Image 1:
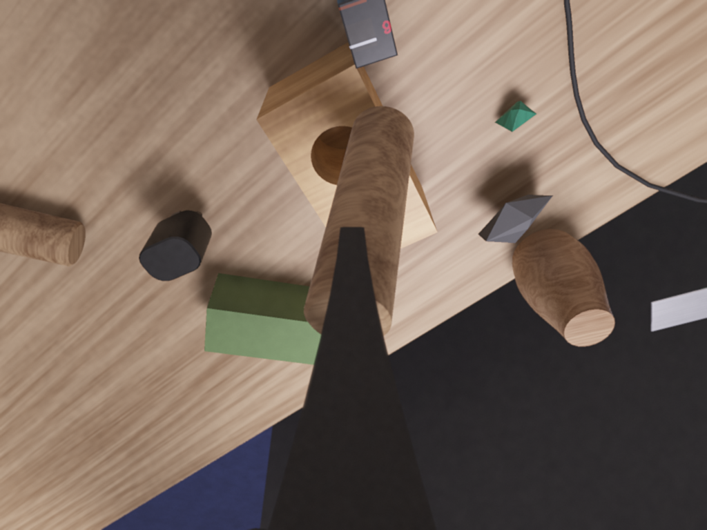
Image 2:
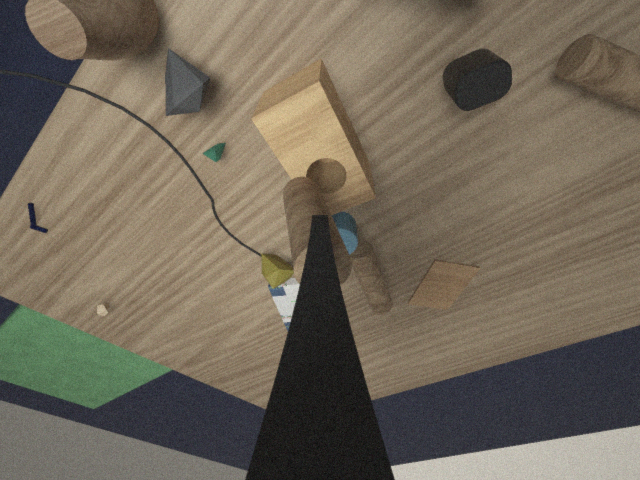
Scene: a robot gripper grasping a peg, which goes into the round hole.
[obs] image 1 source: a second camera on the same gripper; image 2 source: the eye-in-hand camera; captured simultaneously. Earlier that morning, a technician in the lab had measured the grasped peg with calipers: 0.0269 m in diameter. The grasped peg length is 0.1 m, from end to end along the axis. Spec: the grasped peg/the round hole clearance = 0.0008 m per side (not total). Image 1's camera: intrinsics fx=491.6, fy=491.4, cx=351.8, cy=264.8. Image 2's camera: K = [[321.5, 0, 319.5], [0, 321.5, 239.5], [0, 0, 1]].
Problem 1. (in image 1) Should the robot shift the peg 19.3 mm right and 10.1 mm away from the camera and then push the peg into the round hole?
Not yet. That move goes the wrong way. Swing the peg's tail end 12° right and 13° toward the camera, pivoting on its tip. Move the peg 19.3 mm left and 10.1 mm away from the camera. Then guide it straight in.
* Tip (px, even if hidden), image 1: x=383, y=132
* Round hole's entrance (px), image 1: x=342, y=156
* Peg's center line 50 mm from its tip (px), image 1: x=368, y=210
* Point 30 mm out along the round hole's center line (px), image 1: x=343, y=185
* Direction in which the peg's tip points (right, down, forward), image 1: [0.15, -0.75, 0.65]
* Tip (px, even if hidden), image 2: x=301, y=194
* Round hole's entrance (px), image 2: x=326, y=176
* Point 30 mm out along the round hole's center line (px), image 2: x=325, y=201
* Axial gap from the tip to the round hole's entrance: 3.8 mm
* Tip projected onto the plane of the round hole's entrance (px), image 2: x=301, y=191
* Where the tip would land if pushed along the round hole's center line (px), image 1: x=382, y=129
